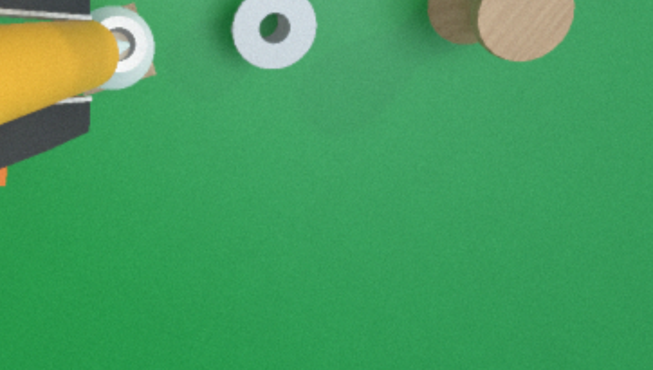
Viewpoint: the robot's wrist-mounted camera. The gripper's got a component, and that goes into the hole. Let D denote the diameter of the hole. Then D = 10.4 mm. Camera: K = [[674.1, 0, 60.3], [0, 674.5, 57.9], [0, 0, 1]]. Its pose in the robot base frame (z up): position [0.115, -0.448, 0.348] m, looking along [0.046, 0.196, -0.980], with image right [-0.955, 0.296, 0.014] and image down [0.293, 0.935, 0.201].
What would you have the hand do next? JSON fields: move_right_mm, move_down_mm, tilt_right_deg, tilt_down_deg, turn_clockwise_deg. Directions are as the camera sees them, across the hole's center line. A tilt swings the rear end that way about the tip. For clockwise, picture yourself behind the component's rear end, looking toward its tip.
{"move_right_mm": -2.0, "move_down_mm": -0.4, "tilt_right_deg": 17, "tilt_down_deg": -4, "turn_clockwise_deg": 0}
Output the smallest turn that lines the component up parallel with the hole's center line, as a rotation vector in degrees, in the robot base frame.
[-1, -18, -4]
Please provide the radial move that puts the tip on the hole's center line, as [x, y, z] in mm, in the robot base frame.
[1.8, -1.0, -0.2]
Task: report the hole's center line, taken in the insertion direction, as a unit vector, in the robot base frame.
[0.00, 0.21, -0.98]
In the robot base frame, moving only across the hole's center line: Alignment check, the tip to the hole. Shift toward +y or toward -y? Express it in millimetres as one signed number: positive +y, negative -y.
-1
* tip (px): [126, 45]
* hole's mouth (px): [118, 44]
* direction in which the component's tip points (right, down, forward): [0.35, -0.07, 0.94]
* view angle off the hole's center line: 2 deg
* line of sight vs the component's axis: 15 deg
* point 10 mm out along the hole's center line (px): [120, 43]
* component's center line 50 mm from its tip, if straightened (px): [138, 40]
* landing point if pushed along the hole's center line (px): [125, 45]
